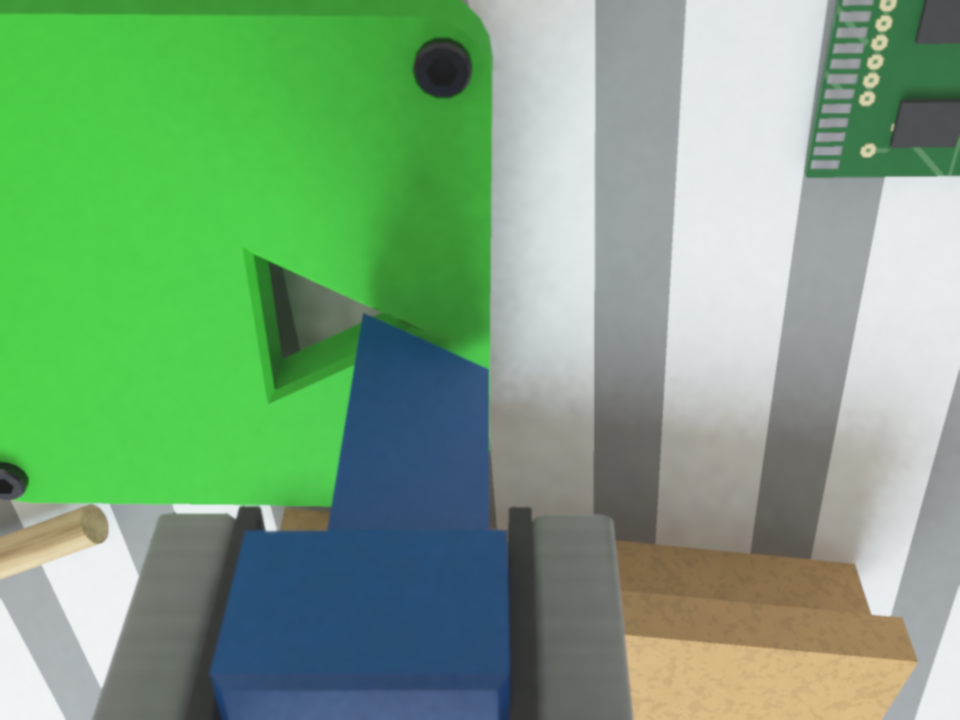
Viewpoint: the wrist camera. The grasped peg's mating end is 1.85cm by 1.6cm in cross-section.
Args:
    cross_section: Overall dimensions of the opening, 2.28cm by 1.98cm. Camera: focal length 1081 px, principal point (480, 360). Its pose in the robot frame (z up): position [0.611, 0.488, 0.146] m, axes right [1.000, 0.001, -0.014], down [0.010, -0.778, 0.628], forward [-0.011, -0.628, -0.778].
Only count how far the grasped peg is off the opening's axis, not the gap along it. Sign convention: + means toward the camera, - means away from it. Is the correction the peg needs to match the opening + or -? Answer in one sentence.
The correction is +.

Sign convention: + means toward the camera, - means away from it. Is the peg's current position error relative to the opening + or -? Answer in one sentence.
The error is -.

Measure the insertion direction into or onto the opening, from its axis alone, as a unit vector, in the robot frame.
[0.00, 0.00, -1.00]

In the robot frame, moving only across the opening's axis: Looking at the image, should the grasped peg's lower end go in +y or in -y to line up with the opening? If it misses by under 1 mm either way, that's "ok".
+y

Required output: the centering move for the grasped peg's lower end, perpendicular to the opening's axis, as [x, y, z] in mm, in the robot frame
[-12.7, 4.3, 0.0]

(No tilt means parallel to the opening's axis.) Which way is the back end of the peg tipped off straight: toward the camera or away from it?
The back end is tipped toward the camera.

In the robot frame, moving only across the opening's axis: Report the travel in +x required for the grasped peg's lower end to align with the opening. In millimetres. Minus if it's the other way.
-13

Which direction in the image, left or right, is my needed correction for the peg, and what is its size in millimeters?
Left, 13 mm

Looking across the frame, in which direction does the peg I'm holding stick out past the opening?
To the right.
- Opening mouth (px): (312, 330)
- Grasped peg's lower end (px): (408, 369)
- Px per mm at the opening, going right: 7.6
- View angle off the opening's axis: 38°
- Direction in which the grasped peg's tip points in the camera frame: [0.01, -0.60, 0.80]
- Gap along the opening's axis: 3 mm
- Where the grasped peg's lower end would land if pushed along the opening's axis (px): (409, 356)
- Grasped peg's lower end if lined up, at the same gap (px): (309, 343)
